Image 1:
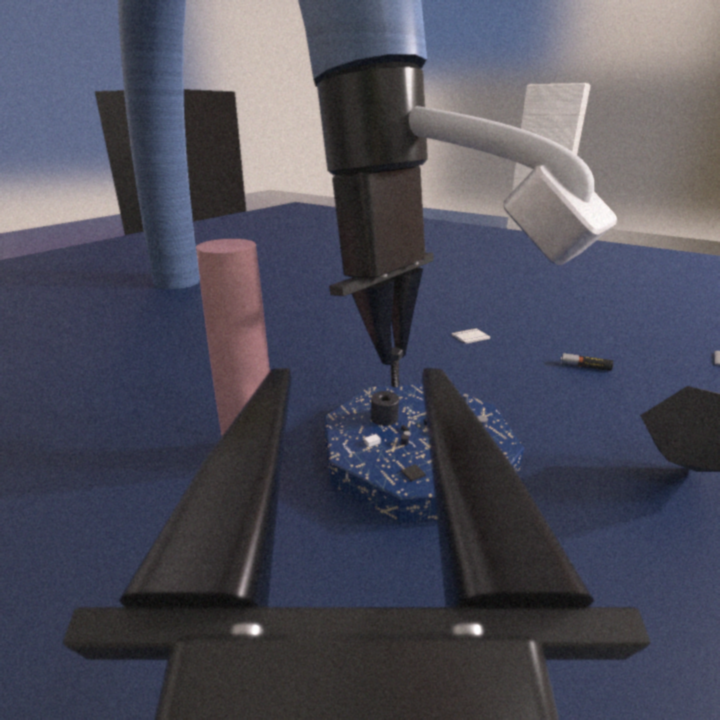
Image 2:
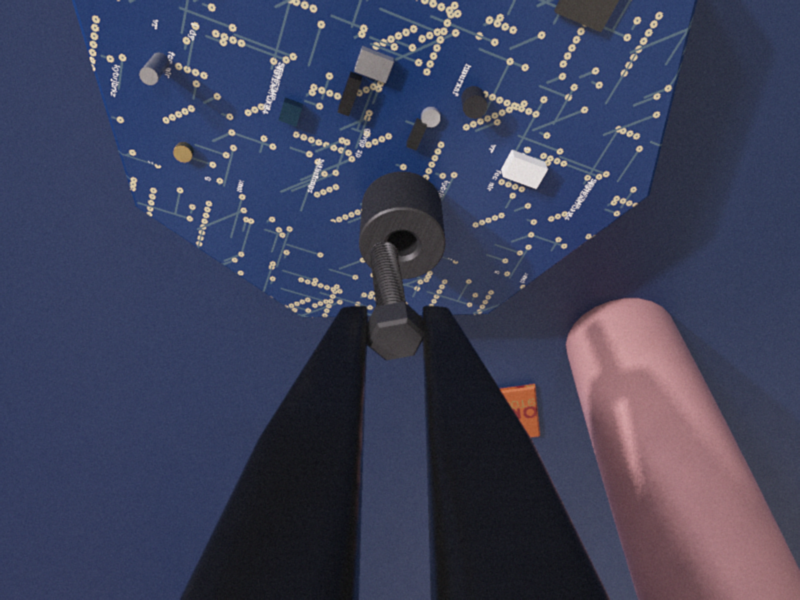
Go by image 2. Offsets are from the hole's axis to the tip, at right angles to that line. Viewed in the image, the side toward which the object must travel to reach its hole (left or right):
Right
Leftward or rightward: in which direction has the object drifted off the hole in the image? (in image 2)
Leftward
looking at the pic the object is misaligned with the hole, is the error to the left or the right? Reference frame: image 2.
to the left
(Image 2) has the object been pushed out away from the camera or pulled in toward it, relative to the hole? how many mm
pulled in toward the camera, 5 mm
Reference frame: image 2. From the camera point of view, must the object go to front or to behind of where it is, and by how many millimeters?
To behind, 5 mm
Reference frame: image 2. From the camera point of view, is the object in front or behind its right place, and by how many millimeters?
In front, 5 mm
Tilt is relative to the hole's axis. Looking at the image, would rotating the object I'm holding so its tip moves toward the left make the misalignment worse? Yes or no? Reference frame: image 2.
Yes
